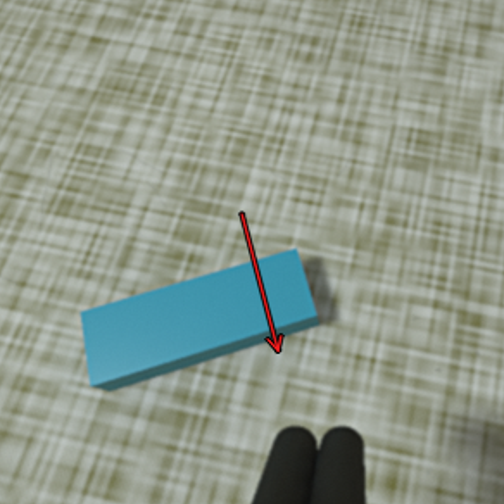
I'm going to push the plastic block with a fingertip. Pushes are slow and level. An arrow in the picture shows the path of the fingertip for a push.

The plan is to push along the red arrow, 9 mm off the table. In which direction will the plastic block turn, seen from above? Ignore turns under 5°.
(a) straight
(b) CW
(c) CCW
b
